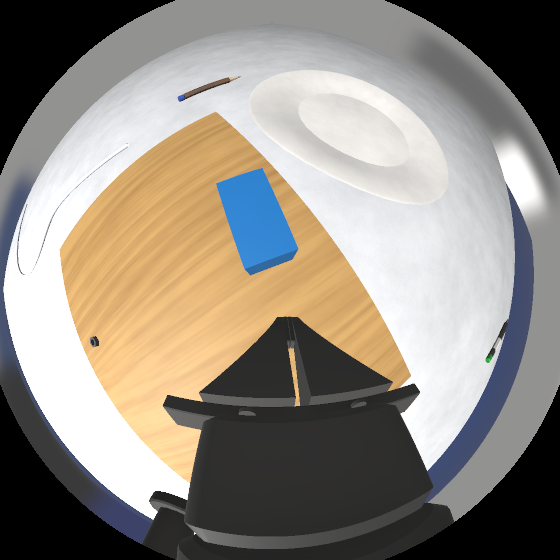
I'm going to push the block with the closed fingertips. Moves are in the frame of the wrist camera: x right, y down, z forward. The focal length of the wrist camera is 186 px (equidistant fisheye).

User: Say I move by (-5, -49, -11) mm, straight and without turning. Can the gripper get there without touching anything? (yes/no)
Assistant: no

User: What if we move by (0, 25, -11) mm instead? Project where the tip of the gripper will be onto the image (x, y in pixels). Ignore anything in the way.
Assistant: (287, 365)
